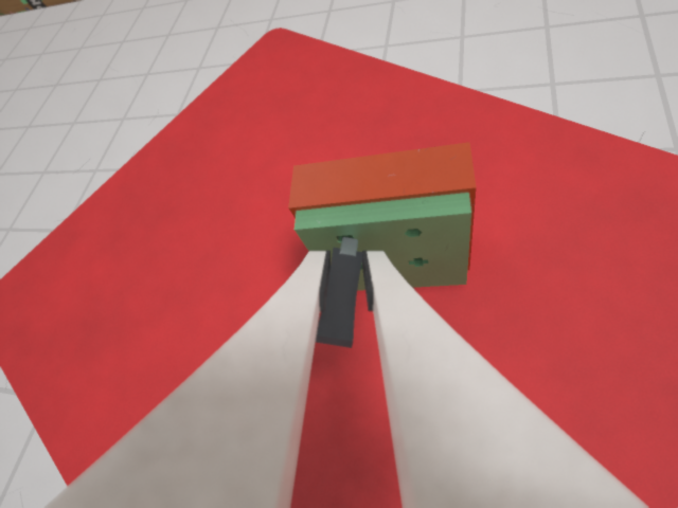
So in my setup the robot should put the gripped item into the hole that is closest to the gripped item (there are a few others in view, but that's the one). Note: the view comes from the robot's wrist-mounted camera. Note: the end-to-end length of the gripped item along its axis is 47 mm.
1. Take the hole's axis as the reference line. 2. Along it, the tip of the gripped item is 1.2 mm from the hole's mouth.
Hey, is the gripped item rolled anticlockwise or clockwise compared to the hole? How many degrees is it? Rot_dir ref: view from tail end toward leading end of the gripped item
Unclear from this view: probably between 43.0° clockwise and 12.0° clockwise. A closer look or another angle would help.
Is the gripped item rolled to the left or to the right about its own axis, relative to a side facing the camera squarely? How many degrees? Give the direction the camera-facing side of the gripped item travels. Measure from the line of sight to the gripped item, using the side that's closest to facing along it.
Unclear from this view: somewhere between 4.0° left and 27.0° right. I'd look again from closer, or from another side.
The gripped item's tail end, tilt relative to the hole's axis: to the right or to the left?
Left
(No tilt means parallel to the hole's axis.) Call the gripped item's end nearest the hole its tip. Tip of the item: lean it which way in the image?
Left
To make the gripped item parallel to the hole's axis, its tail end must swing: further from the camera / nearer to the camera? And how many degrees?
Further, 19.6°
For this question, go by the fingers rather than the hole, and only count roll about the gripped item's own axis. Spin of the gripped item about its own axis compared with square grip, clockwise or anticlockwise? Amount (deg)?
Unclear from this view: probably between 23.0° clockwise and 8.0° anticlockwise. A closer look or another angle would help.
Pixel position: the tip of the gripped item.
(349, 242)
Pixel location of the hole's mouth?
(345, 238)
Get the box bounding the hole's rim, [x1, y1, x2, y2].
[335, 235, 354, 242]
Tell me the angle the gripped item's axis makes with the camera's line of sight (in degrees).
41.4°
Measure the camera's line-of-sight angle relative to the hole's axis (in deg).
60.3°
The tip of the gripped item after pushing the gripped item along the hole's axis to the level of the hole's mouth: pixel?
(349, 239)
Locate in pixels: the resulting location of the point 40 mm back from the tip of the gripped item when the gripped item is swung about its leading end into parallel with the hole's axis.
(345, 341)
